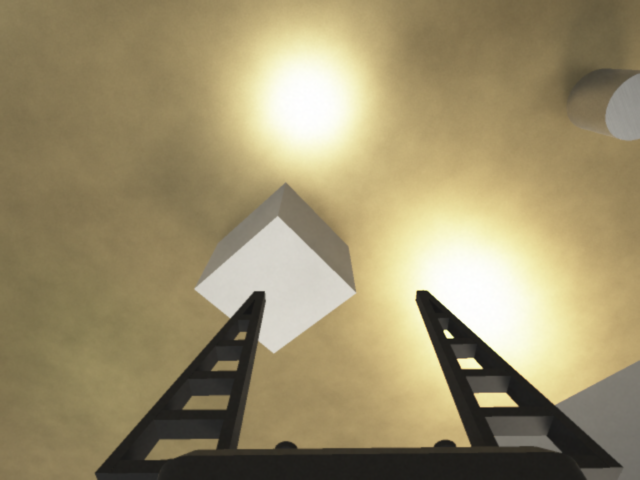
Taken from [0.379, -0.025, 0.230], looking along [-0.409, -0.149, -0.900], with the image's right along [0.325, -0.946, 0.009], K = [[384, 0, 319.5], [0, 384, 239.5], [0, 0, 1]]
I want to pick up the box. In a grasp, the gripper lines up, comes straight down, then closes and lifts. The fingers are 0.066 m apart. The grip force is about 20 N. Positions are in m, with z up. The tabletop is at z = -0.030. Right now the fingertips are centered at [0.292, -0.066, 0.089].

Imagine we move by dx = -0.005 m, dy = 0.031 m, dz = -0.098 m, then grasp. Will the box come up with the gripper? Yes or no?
No

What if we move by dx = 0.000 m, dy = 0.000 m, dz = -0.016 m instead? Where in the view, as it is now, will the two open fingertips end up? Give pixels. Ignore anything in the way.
[270, 277] and [408, 276]

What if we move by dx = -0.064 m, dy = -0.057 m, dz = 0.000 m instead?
[337, 420] and [462, 419]
